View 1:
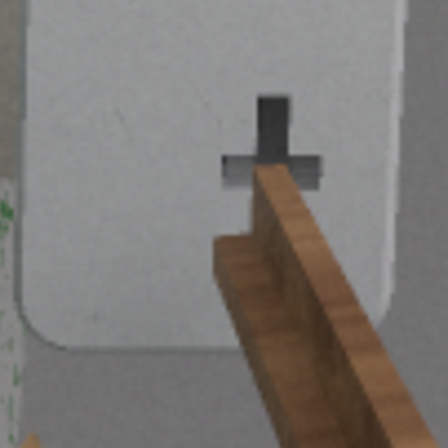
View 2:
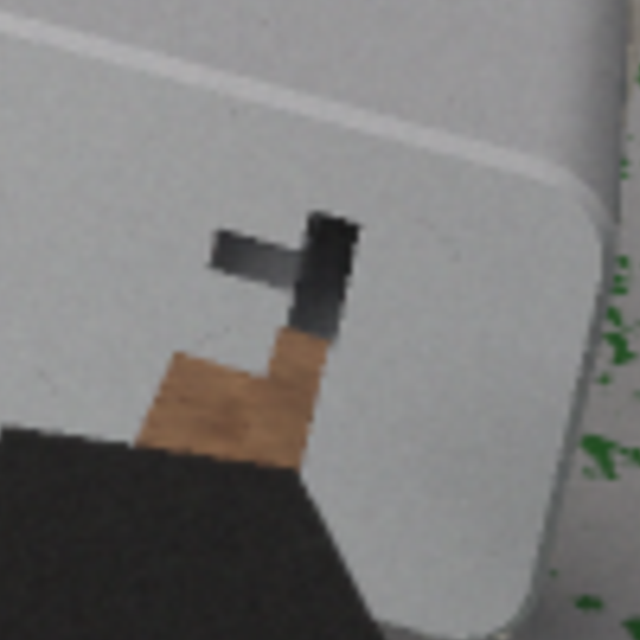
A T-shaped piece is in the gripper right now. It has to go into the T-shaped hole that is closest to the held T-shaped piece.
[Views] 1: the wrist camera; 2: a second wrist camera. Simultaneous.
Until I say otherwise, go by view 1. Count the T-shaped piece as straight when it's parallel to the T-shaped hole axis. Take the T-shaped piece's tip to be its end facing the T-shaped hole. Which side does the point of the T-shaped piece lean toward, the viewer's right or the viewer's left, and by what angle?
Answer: The viewer's left, 15°
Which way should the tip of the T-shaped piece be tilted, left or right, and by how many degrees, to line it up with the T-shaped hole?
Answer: Right, 15 degrees
